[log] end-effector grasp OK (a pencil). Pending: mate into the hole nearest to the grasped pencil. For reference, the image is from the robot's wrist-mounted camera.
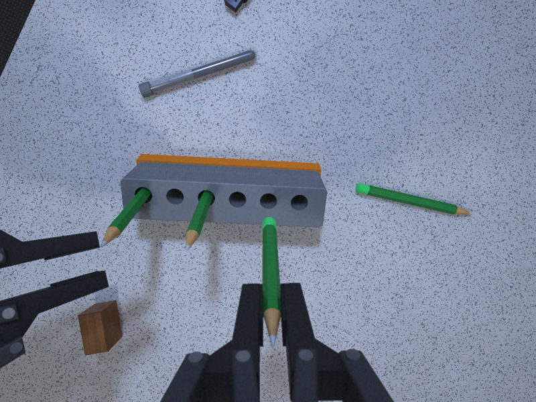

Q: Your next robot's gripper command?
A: It's lined up and straight, so slide it straight in.
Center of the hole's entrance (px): (268, 201)
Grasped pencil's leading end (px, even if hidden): (269, 222)
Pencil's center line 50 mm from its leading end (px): (270, 266)
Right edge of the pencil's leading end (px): (274, 222)
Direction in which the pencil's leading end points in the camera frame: [-0.01, -0.39, 0.92]
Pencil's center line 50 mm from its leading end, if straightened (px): (270, 266)
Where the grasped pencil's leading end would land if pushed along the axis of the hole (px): (268, 201)
